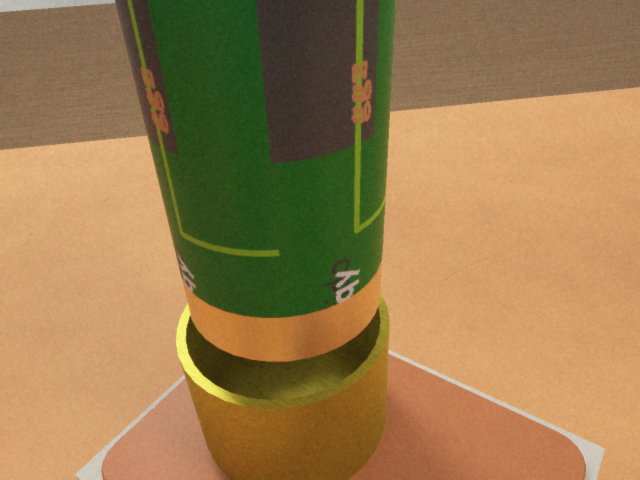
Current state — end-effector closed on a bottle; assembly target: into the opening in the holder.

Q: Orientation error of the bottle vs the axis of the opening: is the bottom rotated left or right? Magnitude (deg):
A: Left, 1°
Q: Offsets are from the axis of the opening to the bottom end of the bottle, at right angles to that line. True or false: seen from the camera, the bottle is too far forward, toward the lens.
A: False
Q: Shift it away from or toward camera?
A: Toward
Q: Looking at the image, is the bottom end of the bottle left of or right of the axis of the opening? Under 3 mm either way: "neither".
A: neither
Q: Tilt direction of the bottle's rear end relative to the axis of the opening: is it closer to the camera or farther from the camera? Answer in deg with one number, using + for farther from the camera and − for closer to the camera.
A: 1
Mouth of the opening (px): [283, 318]
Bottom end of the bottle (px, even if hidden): [285, 294]
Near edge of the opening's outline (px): [292, 398]
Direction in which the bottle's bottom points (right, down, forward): [0.03, 0.82, 0.57]
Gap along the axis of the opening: 8.4 mm
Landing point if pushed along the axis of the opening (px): [288, 315]
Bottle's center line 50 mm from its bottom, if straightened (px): [266, 131]
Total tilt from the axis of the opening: 2°
